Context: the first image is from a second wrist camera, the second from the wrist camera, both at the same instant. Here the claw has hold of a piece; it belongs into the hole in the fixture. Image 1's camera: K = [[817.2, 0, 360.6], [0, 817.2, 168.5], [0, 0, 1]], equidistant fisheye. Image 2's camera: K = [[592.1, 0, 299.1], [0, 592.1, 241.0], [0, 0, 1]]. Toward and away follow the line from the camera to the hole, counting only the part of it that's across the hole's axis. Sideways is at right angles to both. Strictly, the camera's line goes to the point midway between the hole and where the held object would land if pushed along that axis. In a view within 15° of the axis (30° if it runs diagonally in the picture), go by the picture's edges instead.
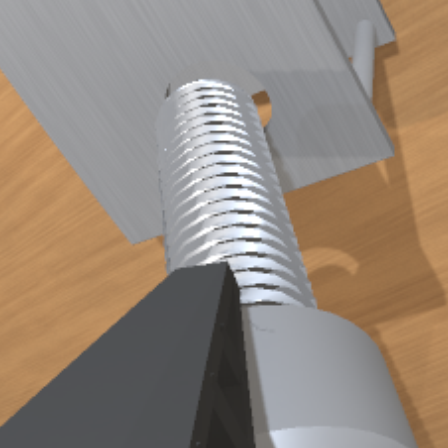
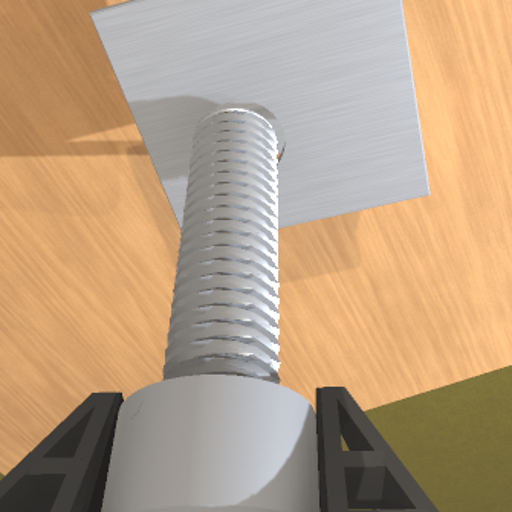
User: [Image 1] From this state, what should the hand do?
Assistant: Tilt the piece's rear end 14 deg left and 10 deg to the far side, pivoting on its tip. Shift the piece 1 mm right and 2 mm to the near side. Then guide it straight in.
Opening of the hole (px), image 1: (217, 108)
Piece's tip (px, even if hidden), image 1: (207, 123)
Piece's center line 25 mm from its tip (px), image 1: (220, 197)
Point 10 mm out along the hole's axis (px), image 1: (207, 138)
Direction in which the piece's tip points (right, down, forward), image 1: [-0.24, -0.52, 0.82]
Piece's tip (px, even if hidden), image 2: (235, 139)
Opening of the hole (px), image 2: (242, 141)
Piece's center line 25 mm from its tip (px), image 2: (230, 217)
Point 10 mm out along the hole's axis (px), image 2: (239, 159)
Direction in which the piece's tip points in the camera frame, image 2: [-0.03, -0.76, 0.65]
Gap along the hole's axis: 3 mm
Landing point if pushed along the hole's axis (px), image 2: (236, 134)
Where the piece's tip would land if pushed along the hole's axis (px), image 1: (210, 115)
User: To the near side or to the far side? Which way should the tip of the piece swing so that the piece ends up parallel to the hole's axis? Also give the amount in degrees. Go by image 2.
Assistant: 16 deg to the far side
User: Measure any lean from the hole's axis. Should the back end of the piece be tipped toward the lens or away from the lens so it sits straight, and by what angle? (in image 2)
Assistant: Toward the lens, 16°
